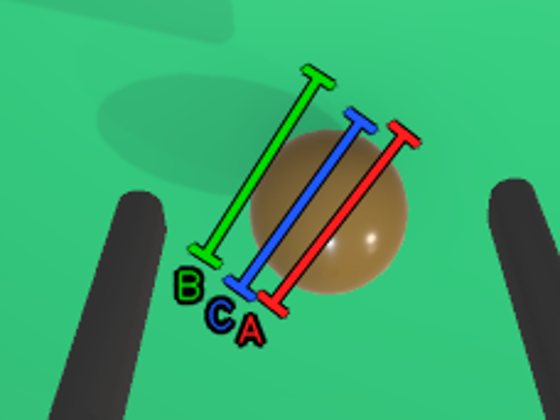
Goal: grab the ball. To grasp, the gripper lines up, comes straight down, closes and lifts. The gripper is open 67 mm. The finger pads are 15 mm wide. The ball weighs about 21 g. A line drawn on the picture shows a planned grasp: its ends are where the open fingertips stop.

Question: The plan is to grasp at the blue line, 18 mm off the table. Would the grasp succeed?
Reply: Yes.
